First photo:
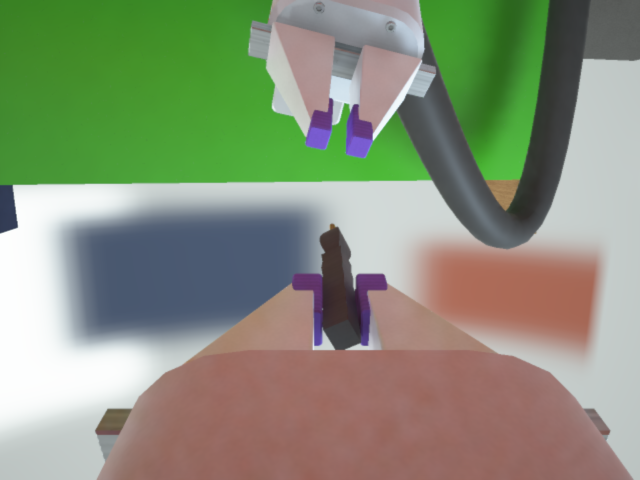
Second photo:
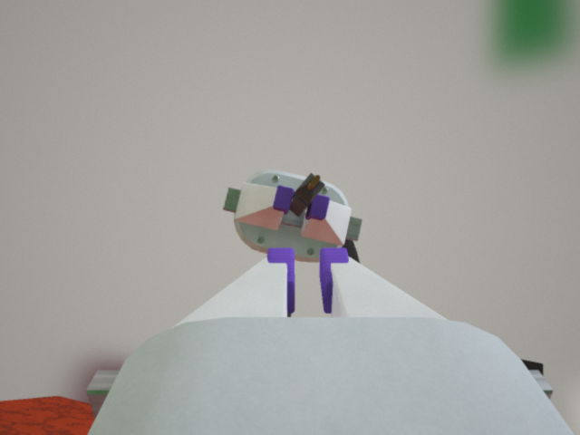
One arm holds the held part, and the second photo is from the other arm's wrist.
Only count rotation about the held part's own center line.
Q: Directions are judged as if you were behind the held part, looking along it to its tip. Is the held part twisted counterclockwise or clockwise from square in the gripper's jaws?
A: Counterclockwise
